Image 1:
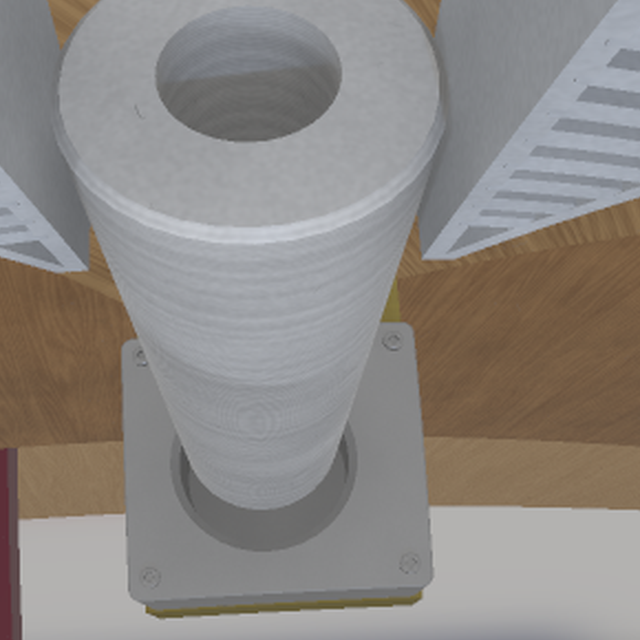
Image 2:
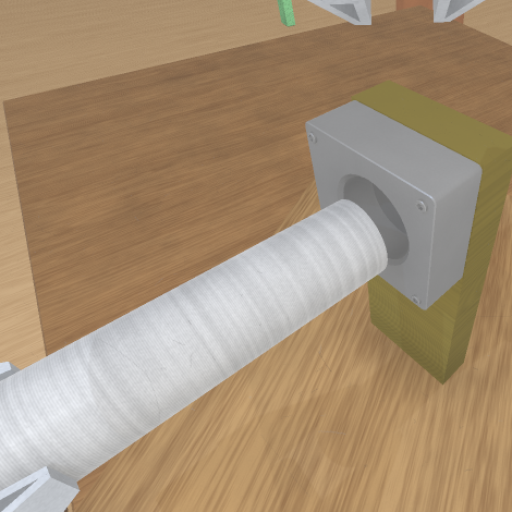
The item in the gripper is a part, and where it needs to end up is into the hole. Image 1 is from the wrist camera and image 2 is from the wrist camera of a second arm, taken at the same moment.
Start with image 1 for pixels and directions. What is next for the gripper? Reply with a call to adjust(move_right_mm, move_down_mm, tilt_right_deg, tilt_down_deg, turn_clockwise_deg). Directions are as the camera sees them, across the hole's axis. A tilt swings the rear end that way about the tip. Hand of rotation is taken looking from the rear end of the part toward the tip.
adjust(0.2, 4.1, -2, -1, 0)
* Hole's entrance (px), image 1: (263, 459)
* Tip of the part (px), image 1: (261, 435)
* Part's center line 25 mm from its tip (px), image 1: (260, 406)
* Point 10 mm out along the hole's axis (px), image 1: (261, 449)
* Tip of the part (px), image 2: (359, 236)
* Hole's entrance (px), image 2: (371, 221)
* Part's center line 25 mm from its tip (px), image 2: (311, 266)
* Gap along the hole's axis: 7.0 mm
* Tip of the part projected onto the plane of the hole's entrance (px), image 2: (371, 228)
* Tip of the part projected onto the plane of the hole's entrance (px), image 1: (262, 443)
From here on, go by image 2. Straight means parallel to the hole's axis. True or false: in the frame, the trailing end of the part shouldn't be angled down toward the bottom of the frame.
False
